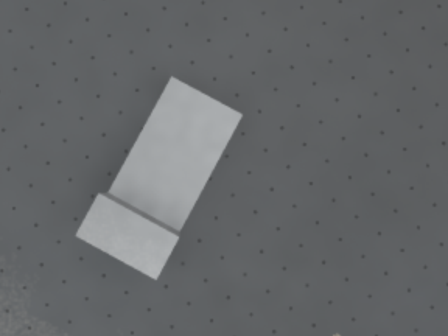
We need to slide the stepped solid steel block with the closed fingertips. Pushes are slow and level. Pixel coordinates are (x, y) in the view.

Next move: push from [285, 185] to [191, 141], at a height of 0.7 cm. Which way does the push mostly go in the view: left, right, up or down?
left

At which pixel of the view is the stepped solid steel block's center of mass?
[150, 199]

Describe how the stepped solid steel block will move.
It slides, and turns counterclockwise by about 30° (seen from above).
